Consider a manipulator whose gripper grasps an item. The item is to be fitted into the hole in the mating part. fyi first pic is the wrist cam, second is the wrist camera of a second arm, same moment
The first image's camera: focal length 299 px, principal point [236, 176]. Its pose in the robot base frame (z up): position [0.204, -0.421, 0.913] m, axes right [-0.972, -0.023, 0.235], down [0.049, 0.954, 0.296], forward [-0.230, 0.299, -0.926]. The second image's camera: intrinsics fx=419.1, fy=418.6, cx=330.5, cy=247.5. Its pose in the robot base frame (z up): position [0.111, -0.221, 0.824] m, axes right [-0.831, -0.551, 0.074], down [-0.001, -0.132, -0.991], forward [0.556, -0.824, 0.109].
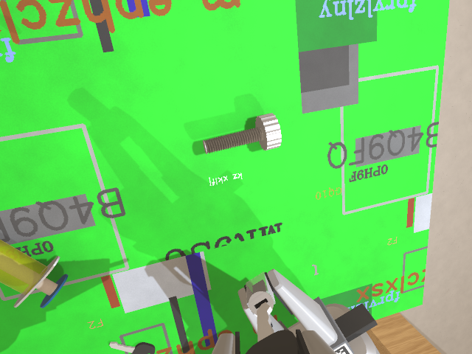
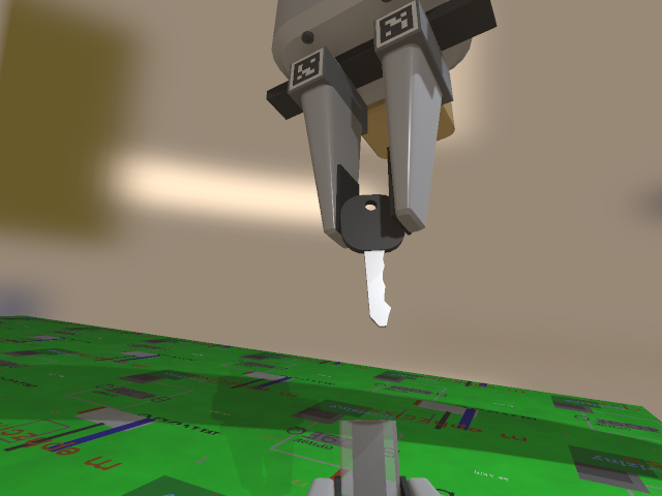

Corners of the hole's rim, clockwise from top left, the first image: [253, 305], [265, 298], [268, 301], [256, 309]
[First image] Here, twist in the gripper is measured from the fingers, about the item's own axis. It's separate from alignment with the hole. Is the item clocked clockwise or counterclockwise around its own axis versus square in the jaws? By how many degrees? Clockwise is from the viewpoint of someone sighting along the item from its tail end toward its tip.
31 deg counterclockwise
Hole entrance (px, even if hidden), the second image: [367, 421]
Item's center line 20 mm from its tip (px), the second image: [376, 263]
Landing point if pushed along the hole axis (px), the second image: [388, 424]
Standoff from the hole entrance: 26 mm
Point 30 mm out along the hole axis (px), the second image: [362, 302]
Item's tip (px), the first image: [264, 304]
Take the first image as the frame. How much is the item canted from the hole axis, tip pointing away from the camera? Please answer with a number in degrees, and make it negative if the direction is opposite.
-1
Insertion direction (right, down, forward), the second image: [0.00, 0.90, -0.45]
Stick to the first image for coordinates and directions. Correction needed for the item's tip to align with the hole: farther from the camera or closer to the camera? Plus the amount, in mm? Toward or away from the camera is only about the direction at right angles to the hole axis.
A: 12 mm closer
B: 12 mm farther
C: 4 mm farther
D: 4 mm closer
B
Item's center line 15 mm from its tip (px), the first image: [266, 325]
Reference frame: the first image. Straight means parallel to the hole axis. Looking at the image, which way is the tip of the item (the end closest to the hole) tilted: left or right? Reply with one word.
right
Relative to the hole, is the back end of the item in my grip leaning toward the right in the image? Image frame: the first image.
No
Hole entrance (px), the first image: [261, 303]
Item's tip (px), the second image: [382, 326]
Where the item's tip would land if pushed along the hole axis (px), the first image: [260, 280]
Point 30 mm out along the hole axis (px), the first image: [265, 338]
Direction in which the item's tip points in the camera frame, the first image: [0.05, -0.08, 1.00]
